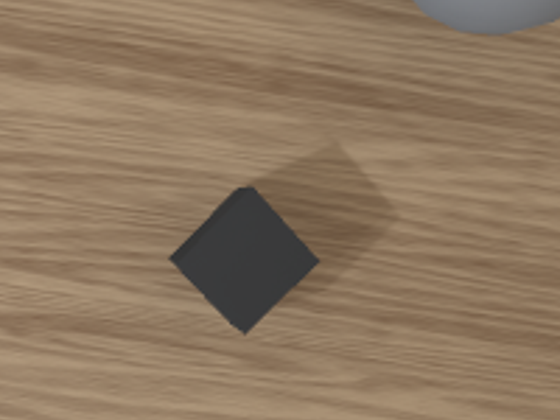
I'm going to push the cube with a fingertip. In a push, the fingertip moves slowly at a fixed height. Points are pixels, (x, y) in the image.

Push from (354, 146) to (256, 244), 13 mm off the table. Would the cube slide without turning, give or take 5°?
Yes.
